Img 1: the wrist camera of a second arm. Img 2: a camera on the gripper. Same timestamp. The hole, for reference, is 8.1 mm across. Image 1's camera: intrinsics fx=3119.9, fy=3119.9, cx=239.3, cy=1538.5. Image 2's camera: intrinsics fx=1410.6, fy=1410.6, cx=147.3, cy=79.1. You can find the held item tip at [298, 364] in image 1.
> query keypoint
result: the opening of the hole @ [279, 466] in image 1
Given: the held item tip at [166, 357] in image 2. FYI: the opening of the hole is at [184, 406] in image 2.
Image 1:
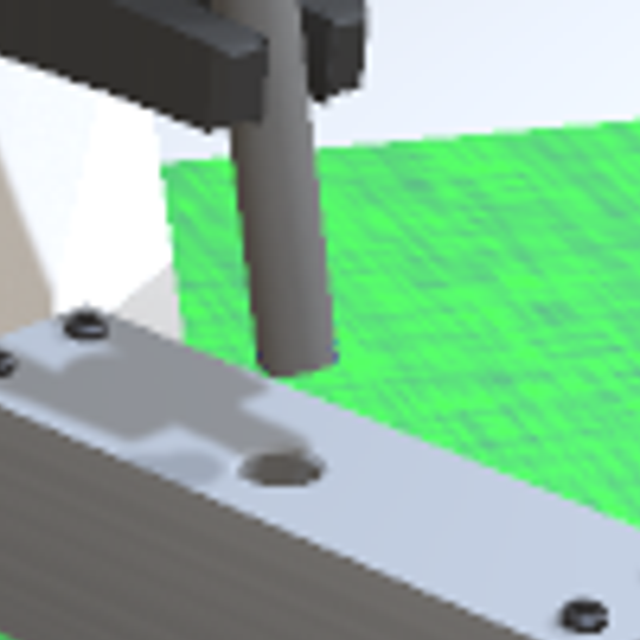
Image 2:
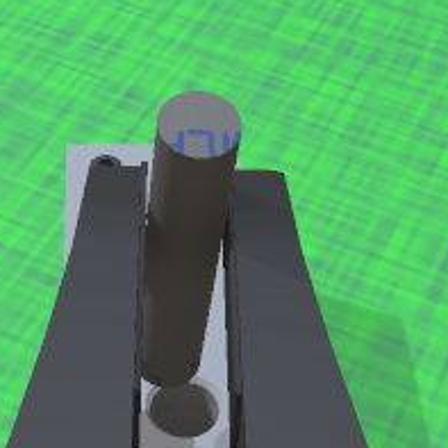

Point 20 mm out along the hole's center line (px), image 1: [287, 254]
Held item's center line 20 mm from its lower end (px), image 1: [271, 138]
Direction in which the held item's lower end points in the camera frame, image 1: [0.13, 0.80, 0.59]
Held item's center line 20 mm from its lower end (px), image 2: [180, 260]
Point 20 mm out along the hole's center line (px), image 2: [193, 288]
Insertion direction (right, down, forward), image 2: [-0.03, 0.78, 0.63]
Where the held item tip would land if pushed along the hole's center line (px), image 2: [163, 408]
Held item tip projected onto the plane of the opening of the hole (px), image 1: [294, 457]
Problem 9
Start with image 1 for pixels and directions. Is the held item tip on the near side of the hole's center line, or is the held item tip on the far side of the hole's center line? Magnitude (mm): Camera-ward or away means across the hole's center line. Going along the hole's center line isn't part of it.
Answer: 2 mm to the far side
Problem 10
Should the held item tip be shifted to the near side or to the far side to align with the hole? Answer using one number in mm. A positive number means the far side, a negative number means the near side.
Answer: -2
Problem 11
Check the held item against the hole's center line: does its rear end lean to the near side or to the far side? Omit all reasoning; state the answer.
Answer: Far side
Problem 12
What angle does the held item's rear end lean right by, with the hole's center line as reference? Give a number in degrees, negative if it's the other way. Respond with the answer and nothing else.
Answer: -9
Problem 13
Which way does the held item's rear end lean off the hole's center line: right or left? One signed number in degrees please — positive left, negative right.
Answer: 9
